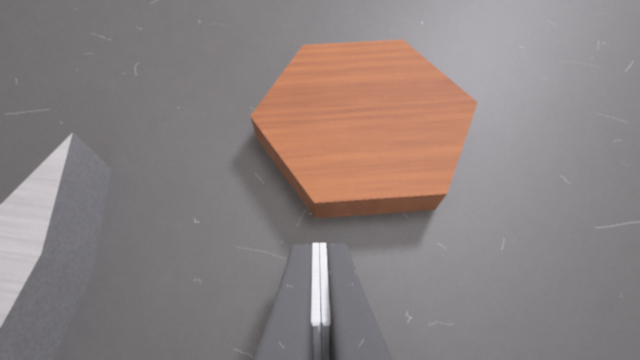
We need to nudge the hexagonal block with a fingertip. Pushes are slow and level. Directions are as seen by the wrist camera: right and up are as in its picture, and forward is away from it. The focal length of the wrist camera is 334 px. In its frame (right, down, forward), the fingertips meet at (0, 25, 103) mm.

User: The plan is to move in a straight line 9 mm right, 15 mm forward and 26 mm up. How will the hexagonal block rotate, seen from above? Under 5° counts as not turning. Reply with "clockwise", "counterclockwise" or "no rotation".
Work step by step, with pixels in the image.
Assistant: The push goes from (319, 262) to (344, 177).
In the image, it goes mostly up.
The center of mass is at (363, 120).
The push's line passes through the center of mass.
Pushing up, through the center of mass, slides it with almost no turn.
Answer: no rotation
